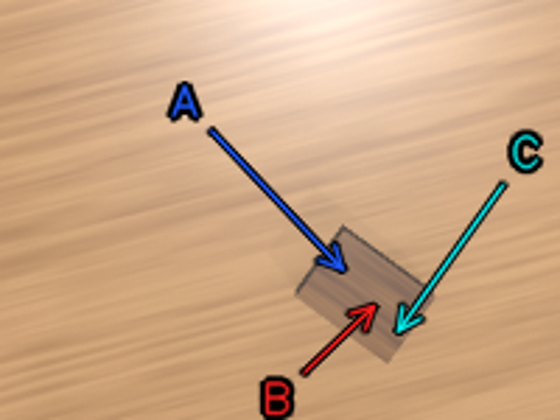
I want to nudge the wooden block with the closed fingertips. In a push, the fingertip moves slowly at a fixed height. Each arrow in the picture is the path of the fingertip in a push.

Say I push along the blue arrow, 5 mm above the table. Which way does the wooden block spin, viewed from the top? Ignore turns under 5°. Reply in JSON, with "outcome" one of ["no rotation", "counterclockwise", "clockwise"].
{"outcome": "no rotation"}
